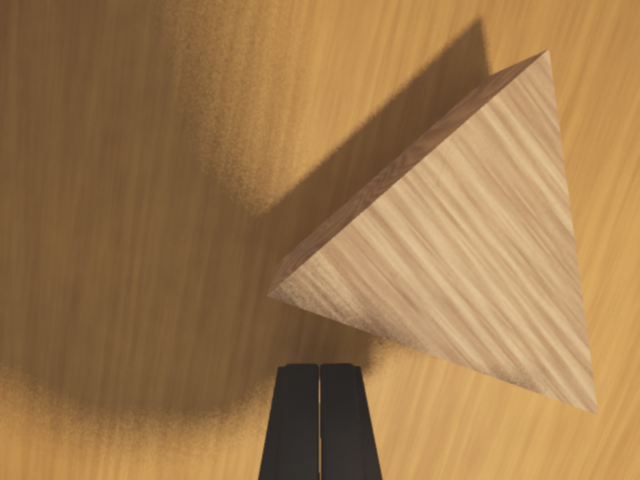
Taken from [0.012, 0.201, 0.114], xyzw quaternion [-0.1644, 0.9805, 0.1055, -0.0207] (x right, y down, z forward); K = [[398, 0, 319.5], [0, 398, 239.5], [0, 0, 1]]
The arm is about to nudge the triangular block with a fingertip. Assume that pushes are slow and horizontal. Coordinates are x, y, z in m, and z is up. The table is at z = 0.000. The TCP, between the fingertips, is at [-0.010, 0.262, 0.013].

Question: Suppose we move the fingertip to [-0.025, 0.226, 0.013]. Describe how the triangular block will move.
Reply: It slides along with almost no turn.

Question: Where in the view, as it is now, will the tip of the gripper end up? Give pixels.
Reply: [418, 287]

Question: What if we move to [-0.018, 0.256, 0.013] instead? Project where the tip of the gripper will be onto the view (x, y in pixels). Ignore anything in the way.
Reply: [354, 377]
